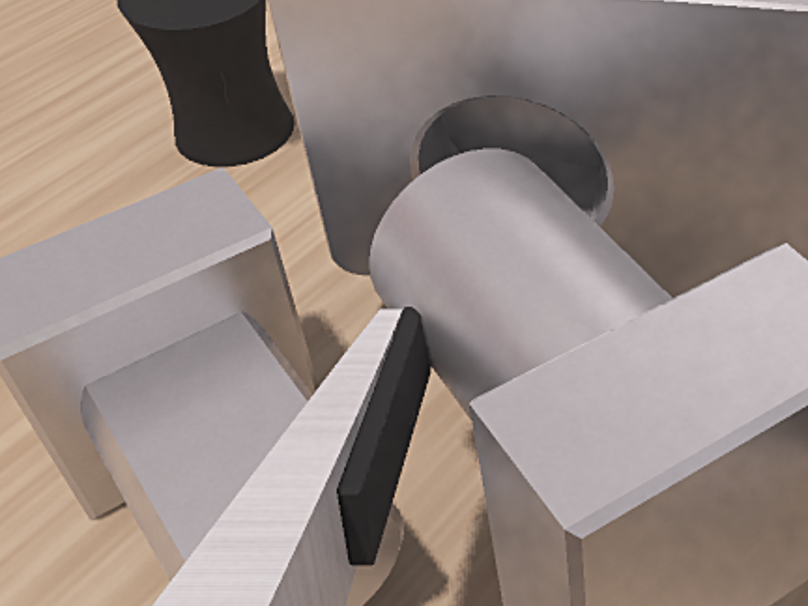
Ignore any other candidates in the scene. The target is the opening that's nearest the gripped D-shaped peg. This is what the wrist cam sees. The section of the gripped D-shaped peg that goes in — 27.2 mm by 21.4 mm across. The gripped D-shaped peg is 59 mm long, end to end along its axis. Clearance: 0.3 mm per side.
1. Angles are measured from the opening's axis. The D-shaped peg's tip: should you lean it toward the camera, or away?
toward
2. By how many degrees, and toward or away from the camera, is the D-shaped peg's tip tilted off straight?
16 degrees, away from the camera.
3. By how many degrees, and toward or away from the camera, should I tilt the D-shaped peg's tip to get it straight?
16 degrees, toward the camera.
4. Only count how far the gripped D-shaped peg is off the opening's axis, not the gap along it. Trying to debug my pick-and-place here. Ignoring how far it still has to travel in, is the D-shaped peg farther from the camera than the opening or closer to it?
Closer
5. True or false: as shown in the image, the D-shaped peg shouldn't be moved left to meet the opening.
True
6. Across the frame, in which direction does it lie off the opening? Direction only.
left
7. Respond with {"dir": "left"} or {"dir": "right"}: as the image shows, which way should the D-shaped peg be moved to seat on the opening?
{"dir": "right"}
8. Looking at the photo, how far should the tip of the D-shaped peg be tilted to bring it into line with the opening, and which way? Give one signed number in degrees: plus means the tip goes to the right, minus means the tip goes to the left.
38°
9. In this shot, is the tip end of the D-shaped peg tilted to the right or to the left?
It's tilted to the left.
